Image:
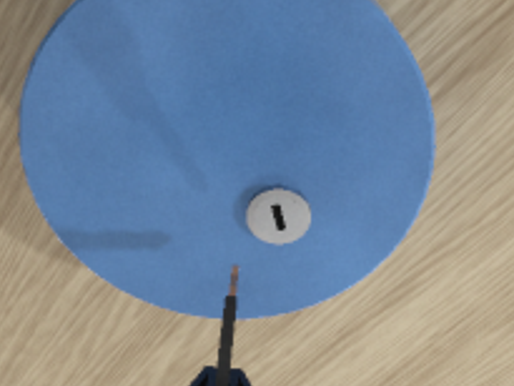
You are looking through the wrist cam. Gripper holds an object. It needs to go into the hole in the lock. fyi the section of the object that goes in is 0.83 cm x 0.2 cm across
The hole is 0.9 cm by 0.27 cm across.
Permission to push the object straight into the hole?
Not yet. Twist the object 19° counterclockwise, as seen from its rear end. Move the object 11.4 mm right and 10.9 mm toward the camera. Then guide it straight in.

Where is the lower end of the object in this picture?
(235, 268)

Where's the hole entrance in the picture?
(278, 217)

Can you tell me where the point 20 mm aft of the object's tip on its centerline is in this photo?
(230, 313)

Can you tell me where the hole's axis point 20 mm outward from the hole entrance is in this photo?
(277, 257)

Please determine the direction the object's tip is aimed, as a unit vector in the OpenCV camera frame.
[0.07, -0.69, 0.72]

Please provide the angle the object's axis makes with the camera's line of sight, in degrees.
37°

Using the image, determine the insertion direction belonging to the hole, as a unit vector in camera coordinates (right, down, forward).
[0.07, -0.69, 0.72]

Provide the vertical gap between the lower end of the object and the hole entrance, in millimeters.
11.6 mm

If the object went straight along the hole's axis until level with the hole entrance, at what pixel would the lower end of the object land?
(238, 245)

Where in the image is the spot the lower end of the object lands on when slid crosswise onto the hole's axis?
(278, 239)
